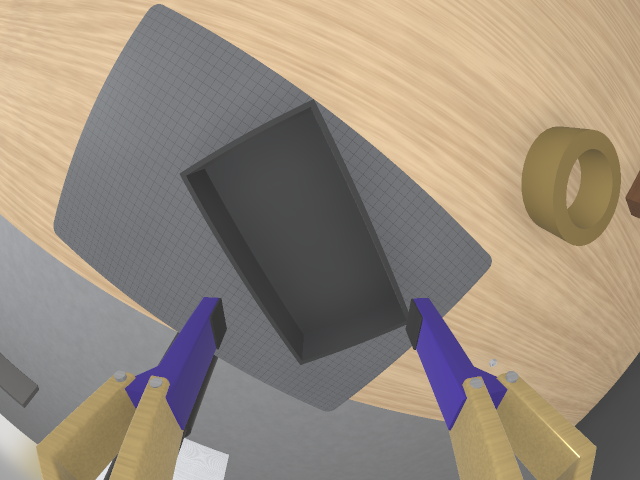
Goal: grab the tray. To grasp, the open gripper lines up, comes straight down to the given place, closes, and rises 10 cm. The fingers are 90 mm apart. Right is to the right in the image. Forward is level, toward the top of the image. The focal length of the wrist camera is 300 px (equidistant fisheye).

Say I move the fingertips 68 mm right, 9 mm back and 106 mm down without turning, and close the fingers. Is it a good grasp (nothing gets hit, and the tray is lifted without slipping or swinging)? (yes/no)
yes

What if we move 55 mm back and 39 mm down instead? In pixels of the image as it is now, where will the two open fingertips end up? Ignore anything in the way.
(251, 347) and (381, 347)

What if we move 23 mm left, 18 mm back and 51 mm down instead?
(216, 292) and (349, 294)

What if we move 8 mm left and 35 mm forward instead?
(197, 247) and (400, 248)

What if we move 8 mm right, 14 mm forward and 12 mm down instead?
(242, 277) and (421, 277)

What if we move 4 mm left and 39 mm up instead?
(190, 368) and (423, 371)

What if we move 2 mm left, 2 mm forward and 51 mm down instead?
(242, 266) and (384, 266)

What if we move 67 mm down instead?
(250, 258) and (381, 258)

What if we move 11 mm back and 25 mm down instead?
(238, 306) and (394, 306)
